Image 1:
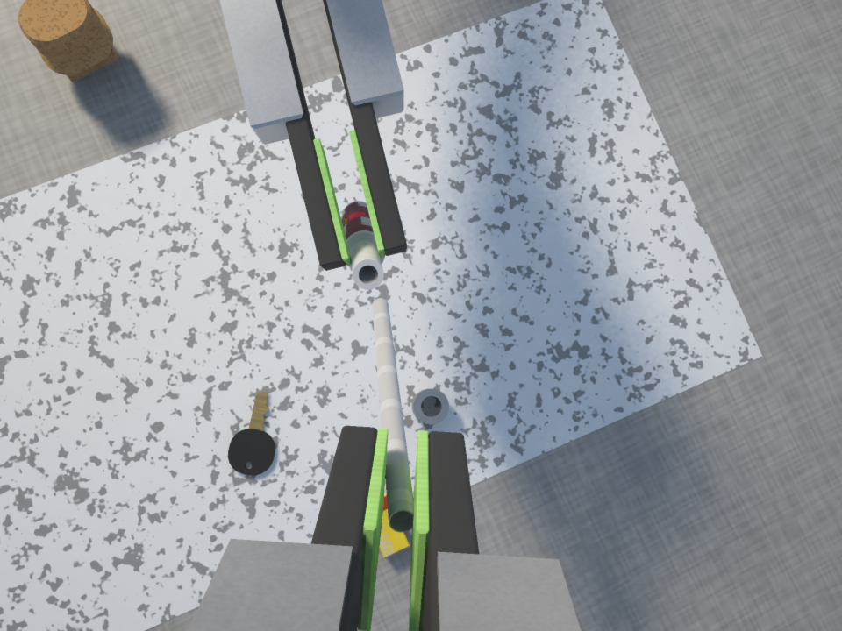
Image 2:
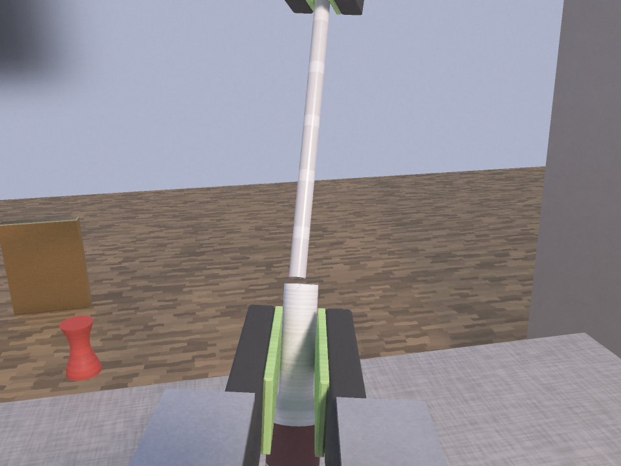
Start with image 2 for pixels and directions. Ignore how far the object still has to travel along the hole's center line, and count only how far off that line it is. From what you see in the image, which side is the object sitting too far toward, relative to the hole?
The left

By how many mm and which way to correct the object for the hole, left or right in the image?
1.3 mm right

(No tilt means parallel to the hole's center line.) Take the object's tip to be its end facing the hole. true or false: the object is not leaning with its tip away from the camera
true

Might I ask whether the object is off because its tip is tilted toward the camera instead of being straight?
Yes

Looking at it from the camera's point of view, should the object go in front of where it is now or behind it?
front

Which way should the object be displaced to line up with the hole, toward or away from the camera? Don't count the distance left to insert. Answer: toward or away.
toward

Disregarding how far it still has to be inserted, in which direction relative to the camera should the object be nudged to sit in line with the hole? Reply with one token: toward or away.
toward

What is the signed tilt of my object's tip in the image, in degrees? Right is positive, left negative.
-2°

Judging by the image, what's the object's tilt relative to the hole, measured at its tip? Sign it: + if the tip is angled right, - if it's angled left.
-2°

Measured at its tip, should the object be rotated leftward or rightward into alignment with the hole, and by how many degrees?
Rightward, 2°
